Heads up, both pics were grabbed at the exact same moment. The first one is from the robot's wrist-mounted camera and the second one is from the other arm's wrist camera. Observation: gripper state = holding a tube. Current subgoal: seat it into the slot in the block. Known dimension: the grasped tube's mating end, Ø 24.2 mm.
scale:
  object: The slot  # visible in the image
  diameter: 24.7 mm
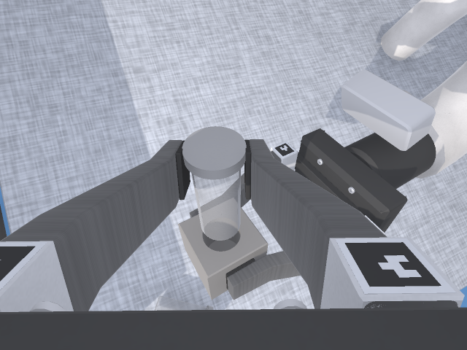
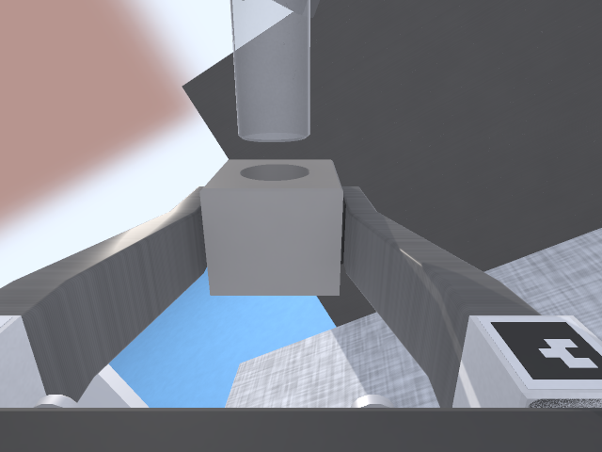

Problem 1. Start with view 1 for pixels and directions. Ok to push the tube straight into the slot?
Yes. It's lined up and straight, so push it straight in.
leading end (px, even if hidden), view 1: [220, 223]
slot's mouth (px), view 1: [221, 233]
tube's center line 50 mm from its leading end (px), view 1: [216, 169]
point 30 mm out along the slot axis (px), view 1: [219, 206]
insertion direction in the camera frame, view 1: [0.01, 0.67, 0.74]
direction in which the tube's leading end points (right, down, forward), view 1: [0.01, 0.67, 0.74]
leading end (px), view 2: [274, 137]
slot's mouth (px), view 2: [275, 171]
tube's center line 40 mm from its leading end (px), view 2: [270, 3]
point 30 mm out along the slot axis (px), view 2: [272, 81]
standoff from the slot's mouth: 12.0 mm
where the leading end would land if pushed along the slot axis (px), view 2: [275, 171]
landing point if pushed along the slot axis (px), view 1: [221, 233]
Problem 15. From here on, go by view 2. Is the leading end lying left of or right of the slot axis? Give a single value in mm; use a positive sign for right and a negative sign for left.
0.0
